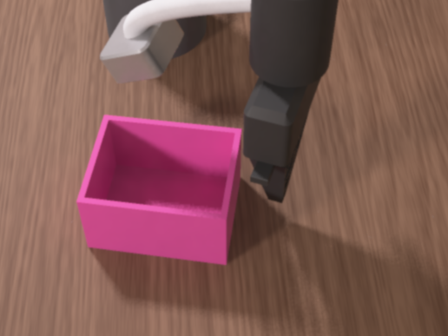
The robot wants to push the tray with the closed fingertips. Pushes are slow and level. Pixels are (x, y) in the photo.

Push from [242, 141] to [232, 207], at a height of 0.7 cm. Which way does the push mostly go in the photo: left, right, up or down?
down

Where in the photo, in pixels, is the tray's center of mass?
[164, 192]

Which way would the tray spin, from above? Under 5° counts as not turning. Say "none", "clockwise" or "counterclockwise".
clockwise
